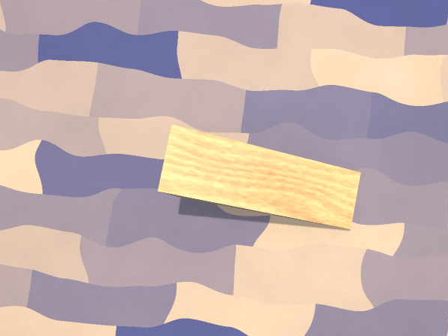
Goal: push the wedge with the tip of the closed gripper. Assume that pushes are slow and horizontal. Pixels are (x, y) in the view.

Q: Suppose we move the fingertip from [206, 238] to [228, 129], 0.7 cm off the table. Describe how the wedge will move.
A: It slides, and turns clockwise by about 45° (seen from above).

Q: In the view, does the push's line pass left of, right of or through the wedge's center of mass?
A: Left of it

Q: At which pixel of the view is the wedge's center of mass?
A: [243, 178]

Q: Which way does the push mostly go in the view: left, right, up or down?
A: up
